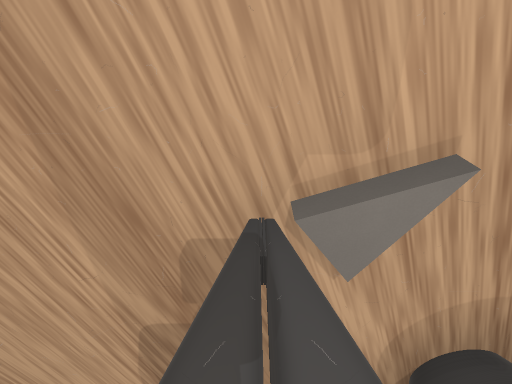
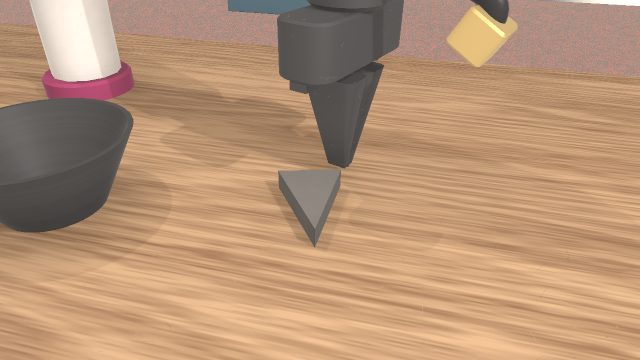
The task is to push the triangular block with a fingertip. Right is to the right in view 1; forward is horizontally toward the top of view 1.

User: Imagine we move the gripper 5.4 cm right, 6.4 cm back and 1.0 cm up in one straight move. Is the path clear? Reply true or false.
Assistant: true
